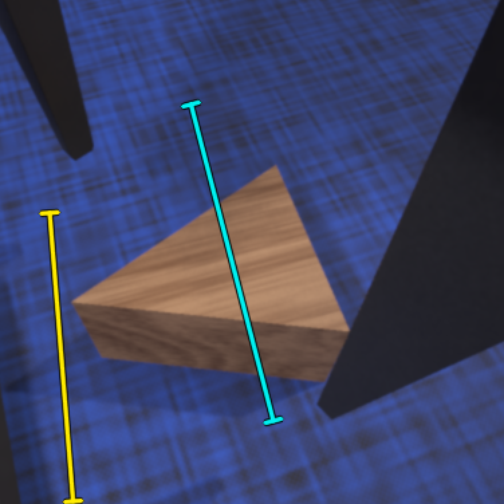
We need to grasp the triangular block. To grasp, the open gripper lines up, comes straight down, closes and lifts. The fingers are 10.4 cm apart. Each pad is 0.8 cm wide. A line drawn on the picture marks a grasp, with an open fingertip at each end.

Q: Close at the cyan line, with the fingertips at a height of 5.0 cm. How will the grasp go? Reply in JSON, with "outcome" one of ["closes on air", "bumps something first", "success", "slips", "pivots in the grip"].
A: {"outcome": "closes on air"}
